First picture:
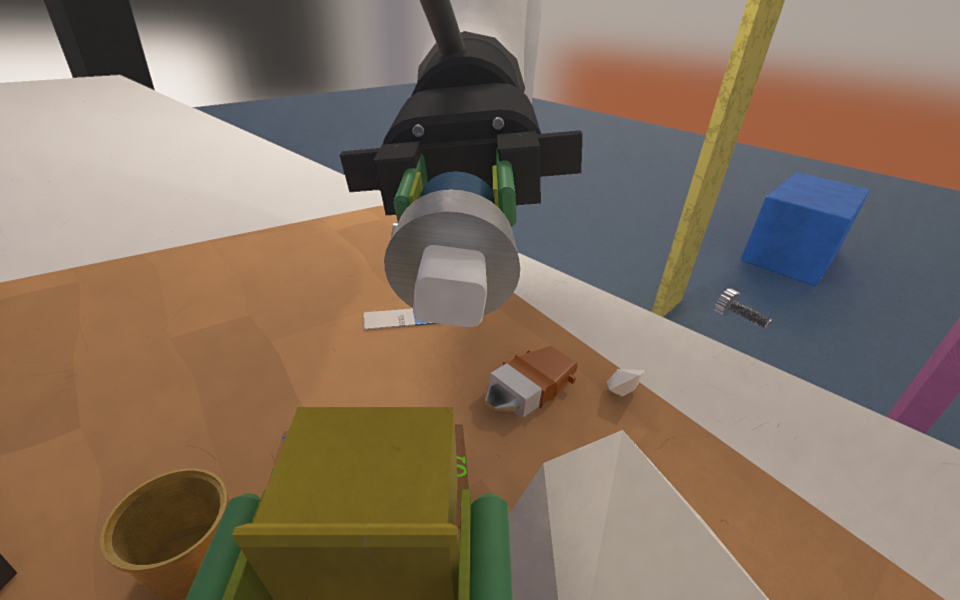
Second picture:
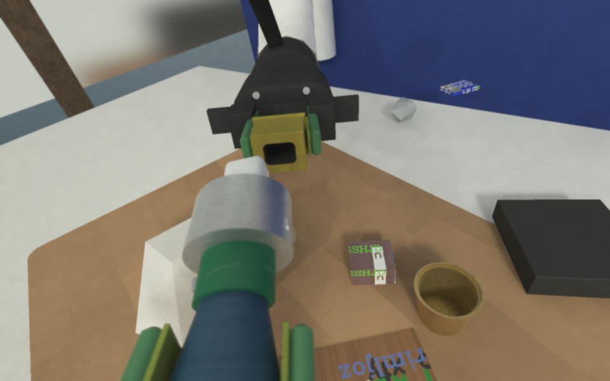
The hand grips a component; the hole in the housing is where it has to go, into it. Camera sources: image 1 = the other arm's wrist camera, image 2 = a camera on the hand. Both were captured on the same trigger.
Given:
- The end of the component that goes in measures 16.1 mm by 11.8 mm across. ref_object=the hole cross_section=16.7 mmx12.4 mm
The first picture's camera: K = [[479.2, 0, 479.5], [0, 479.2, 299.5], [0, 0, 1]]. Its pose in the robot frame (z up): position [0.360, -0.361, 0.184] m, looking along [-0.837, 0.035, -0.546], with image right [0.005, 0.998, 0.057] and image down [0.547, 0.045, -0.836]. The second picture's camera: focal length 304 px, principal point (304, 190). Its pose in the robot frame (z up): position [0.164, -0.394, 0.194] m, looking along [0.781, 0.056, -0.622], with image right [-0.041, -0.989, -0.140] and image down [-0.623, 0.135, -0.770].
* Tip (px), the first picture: (449, 302)
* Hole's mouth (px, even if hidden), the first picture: (384, 444)
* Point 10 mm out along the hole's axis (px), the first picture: (391, 402)
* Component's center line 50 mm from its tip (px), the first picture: (455, 232)
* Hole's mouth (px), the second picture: (279, 153)
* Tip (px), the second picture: (247, 168)
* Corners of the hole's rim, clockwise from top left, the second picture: (261, 144), (294, 141), (297, 162), (265, 165)
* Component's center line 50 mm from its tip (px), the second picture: (236, 277)
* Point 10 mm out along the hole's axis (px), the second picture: (279, 163)
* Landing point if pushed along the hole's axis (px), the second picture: (255, 138)
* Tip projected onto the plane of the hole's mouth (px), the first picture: (440, 411)

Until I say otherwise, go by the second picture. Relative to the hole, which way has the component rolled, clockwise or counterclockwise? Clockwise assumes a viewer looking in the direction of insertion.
Counterclockwise

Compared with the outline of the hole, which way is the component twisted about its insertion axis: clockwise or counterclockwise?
It's twisted counterclockwise.

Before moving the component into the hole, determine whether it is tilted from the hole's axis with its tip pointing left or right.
Left

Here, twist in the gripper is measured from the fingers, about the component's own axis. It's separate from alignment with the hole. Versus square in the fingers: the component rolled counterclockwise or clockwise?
Counterclockwise

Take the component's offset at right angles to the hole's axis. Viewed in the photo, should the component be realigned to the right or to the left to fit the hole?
Right

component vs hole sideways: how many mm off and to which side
13 mm, left

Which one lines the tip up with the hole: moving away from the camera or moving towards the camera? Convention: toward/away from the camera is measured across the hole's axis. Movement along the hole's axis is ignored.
Away

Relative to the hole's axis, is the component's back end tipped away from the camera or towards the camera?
Away

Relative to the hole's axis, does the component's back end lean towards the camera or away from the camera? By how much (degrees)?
Away, 11°

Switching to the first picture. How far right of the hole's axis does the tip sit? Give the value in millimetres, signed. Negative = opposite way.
9
